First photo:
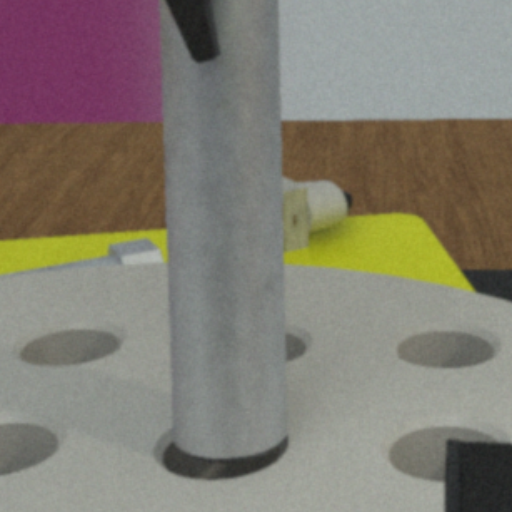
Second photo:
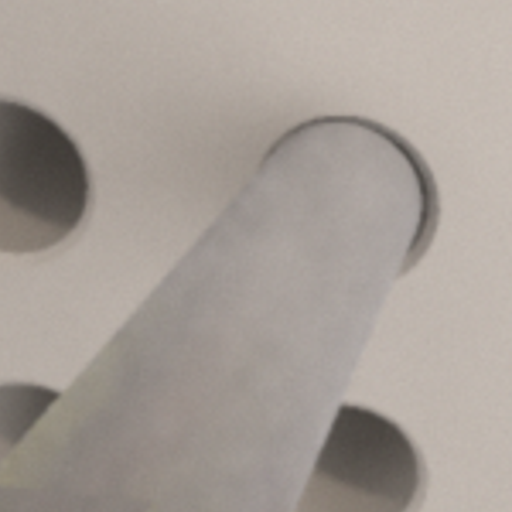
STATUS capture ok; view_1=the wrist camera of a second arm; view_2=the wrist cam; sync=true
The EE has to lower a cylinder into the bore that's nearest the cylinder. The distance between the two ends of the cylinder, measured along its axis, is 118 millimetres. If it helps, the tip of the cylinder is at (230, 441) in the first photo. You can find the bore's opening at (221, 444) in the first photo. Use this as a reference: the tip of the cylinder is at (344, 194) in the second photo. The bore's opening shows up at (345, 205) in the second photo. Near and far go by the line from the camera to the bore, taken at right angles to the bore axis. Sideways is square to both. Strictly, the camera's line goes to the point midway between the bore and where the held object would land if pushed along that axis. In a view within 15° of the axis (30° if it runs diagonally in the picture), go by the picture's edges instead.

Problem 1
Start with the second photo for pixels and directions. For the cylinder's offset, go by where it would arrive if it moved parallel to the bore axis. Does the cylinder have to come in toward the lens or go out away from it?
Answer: out
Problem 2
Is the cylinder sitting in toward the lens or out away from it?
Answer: in
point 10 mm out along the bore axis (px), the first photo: (220, 402)
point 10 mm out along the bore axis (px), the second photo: (335, 229)
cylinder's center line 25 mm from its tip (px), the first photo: (227, 330)
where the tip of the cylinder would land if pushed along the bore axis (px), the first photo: (230, 444)
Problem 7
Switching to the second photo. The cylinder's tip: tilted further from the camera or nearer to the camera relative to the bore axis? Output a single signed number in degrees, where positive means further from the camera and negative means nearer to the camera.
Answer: -1
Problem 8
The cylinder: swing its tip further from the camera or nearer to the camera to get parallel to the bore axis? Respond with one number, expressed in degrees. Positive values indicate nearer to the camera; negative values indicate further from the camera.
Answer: -1
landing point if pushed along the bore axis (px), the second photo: (345, 193)
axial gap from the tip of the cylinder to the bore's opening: 1 mm
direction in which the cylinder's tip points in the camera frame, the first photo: [0.01, 0.99, 0.12]
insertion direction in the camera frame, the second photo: [0.03, -0.33, 0.94]
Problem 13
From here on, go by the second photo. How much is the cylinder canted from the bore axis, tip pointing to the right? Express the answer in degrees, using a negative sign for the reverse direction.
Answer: +3
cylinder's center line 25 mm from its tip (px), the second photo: (303, 259)
